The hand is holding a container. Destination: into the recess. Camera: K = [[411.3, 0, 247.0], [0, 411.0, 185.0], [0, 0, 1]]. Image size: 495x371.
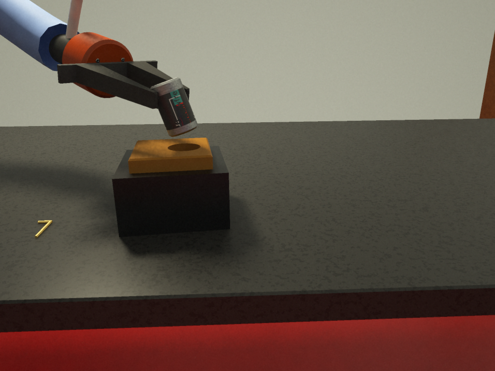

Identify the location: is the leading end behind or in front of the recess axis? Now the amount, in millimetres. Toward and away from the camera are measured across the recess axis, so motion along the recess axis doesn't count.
Hard to tell from this view: somewhere between 13.0 mm in front and 8.0 mm behind. I'd look again from closer, or from another side.
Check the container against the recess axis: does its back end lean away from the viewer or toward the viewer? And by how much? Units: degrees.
Away, 3°
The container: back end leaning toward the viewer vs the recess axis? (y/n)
No
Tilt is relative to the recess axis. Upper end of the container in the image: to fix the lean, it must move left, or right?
right
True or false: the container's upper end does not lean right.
true
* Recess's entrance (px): [184, 147]
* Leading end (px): [184, 131]
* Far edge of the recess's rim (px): [183, 143]
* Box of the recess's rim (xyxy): [167, 143, 200, 151]
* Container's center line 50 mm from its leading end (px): [166, 88]
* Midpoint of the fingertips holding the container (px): [172, 98]
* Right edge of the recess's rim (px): [200, 146]
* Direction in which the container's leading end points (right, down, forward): [0.32, 0.90, 0.31]
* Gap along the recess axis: 17.7 mm
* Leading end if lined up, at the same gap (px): [183, 131]
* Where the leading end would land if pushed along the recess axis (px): [185, 147]
